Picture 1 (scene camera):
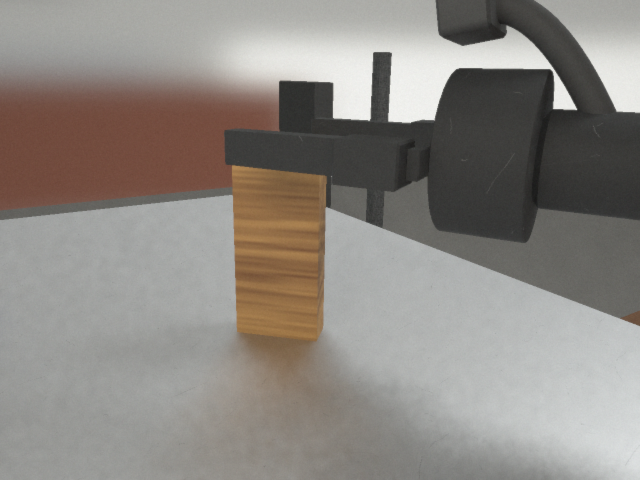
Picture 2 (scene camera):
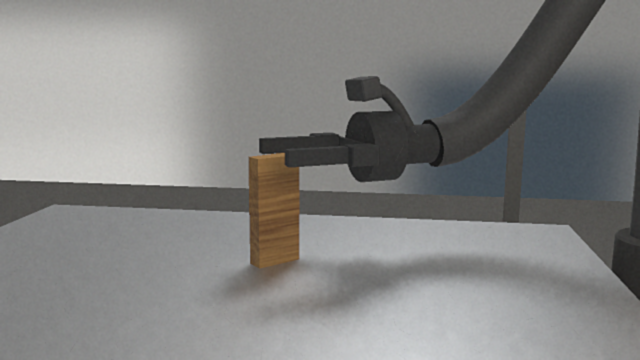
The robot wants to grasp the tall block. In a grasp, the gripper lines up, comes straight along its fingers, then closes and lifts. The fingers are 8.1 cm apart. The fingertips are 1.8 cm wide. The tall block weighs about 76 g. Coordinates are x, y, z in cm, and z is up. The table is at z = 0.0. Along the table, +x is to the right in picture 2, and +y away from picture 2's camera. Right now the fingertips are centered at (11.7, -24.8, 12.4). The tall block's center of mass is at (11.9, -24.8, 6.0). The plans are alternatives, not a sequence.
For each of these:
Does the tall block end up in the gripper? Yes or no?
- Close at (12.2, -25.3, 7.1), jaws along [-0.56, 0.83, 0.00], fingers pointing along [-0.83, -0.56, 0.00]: Yes
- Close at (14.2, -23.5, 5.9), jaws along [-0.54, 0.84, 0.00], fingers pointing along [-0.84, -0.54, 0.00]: No
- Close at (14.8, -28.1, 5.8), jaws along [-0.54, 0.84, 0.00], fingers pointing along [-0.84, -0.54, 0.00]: No
